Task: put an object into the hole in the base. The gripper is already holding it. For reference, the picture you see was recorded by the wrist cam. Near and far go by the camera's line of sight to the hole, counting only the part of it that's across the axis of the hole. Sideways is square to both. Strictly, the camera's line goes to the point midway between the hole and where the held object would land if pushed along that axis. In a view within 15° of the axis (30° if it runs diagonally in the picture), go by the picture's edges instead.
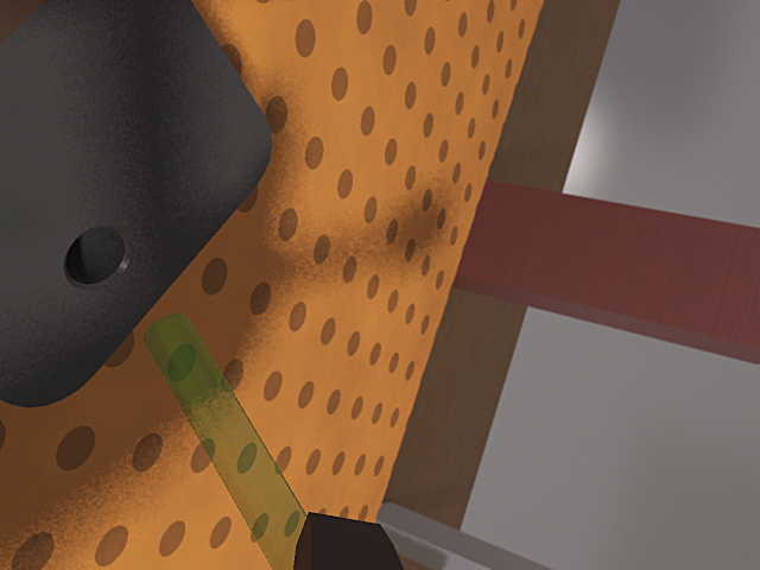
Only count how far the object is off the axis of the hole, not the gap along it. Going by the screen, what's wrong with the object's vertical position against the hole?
It's low

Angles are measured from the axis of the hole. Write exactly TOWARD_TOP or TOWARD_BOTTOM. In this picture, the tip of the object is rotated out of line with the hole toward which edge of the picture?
TOWARD_TOP

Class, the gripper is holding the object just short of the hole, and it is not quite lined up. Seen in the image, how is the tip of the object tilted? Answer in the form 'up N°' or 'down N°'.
up 19.0°

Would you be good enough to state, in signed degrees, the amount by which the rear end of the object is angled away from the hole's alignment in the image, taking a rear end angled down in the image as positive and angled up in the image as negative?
+19.0°

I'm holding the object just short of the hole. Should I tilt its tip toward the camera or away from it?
Away from the camera.

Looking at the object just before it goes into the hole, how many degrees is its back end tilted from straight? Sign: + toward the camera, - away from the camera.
-16.0°
